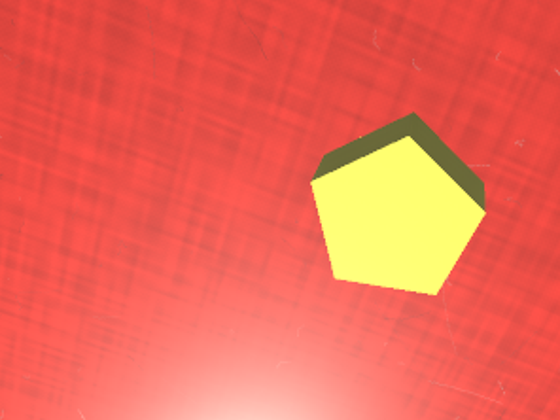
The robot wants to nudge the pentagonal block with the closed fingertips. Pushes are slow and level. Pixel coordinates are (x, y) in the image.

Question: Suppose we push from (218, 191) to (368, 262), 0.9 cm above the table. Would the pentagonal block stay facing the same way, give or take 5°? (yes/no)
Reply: no
